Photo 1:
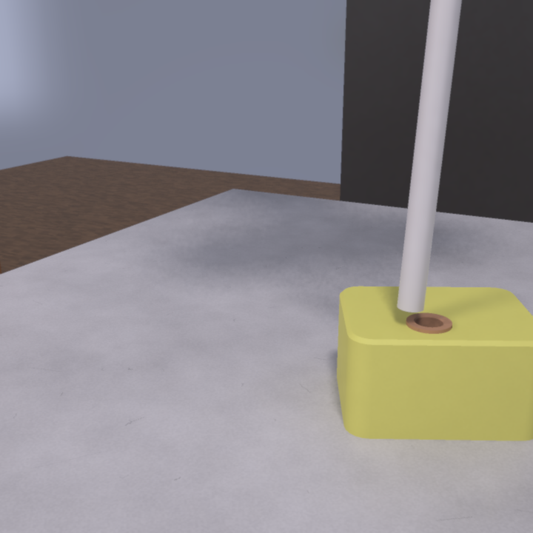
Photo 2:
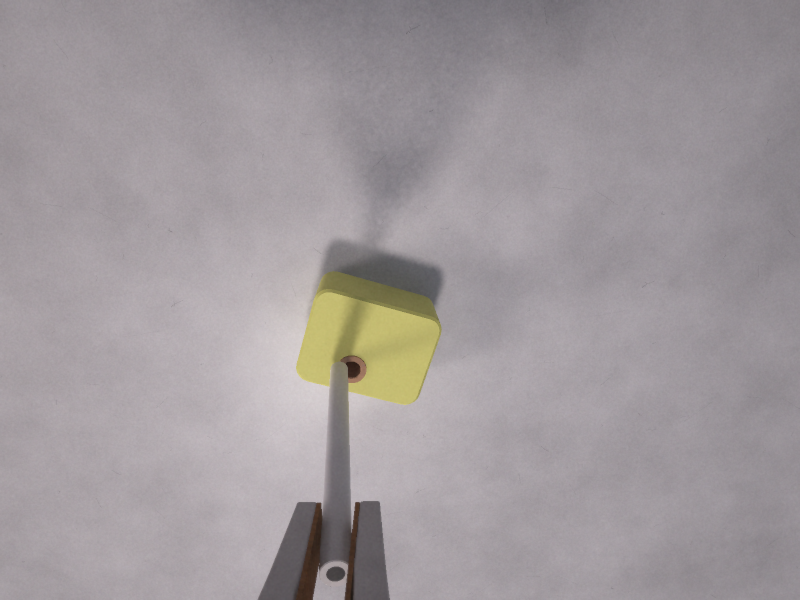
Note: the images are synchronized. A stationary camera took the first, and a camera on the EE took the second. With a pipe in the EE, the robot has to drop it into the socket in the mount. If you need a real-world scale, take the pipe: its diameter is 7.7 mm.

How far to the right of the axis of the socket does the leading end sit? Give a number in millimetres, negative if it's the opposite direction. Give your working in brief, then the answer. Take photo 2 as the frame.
Leading end at (339, 369), socket at (351, 369)
Gap along the axis ≈ 4.0 mm
Pushed straight in, it lands at (339, 365)
Its miss has a component of 12.3 px left
Scale that way ≈ 2.26 px/mm
Offset = 12.3 / 2.26 = 5.4 mm
=> -5.4

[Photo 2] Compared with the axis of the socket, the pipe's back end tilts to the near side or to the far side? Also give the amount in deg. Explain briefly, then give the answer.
If it were straight, the pipe would be seen about 26° from end-on
It's seen about 25° from end-on
Its back end leans 26 - 25 = 1° to the near side, so its leading end points to the far side
=> Near side, 1°

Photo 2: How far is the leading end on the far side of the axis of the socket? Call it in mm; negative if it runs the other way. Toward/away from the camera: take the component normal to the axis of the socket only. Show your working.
Photo 2: leading end at (339, 369), socket at (351, 369)
Photo 1: leading end at (410, 307), socket at (429, 321)
Let g be the gap along the axis, d the offset away from photo 2's camera, and s the offset to the right in photo 2
s ≈ -5.4 mm
In photo 2 it looks 0.3 mm out along the axis: 0.44 g + 0.9 d + 0.02 s = 0.3
In photo 1 it looks 3.5 mm out along the axis: 0.92 g - 0.35 d + 0.14 s = 3.5
Solving: g = 4.0 mm, d = -1.5 mm
=> -1.5

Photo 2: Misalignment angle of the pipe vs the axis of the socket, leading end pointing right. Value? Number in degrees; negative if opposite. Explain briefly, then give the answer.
Leading end at (339, 369)
50 mm back along its center line: (338, 431)
If it were straight, that would be at (330, 433)
The difference has a component of 7.8 px right
At about 2.95 px/mm, that's 7.8 / 2.95 = 2.6 mm
Its back end leans asin(2.6 / 50) = 3° that way, so its leading end points left
=> -3

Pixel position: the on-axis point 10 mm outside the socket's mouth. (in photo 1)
(431, 289)

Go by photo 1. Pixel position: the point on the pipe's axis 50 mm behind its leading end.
(430, 134)

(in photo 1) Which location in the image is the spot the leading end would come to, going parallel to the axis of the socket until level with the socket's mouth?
(409, 320)

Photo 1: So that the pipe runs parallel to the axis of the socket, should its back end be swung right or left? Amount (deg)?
Left, 2°

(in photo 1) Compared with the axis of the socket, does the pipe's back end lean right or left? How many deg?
Right, 2°

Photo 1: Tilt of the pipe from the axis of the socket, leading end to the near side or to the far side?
Near side

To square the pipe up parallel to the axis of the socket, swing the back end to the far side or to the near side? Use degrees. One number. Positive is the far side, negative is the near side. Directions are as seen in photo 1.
-2
